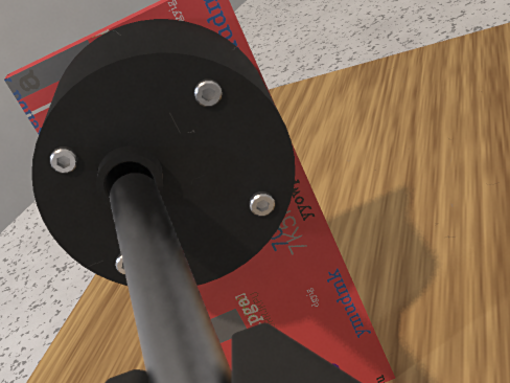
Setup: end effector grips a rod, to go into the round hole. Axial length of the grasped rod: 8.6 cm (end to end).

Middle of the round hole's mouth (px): (129, 184)
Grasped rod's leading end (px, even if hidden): (133, 194)
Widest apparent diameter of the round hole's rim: 49 px
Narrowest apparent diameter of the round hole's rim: 44 px
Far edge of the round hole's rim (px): (129, 206)
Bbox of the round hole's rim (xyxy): [105, 162, 154, 206]
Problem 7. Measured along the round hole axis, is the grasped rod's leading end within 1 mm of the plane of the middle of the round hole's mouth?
No
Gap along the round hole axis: 5.0 mm
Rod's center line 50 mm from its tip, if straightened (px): (129, 322)
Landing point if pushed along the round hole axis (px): (134, 185)
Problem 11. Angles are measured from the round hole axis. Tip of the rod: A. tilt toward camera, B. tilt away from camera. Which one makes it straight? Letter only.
A
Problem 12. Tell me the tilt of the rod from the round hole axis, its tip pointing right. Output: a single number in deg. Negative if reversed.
-7
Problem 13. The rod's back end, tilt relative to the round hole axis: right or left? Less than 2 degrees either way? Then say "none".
Right
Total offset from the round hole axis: 1.1 mm
